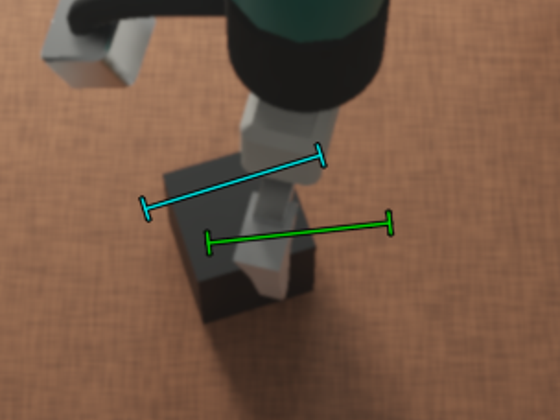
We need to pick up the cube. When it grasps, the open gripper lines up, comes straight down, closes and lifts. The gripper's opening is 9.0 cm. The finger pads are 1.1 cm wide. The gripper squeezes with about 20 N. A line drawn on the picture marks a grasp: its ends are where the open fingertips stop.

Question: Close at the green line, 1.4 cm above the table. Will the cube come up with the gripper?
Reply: No.
